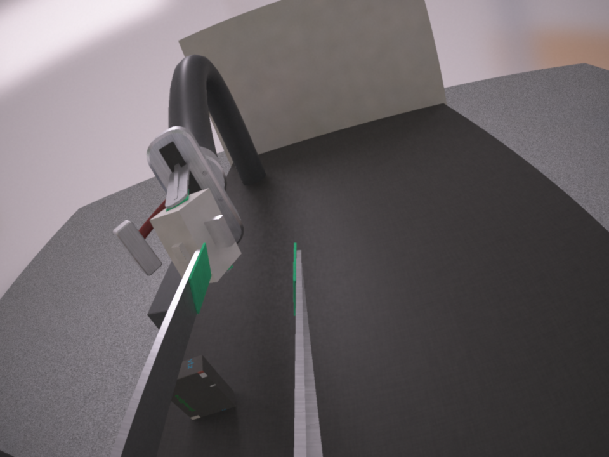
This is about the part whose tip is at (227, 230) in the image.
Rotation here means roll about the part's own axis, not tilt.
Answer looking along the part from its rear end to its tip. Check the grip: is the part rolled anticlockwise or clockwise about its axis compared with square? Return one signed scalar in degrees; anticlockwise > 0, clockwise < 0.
8
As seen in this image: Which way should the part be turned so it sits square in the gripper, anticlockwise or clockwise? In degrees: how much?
anticlockwise, 8°
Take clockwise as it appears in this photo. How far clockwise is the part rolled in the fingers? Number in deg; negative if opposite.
8
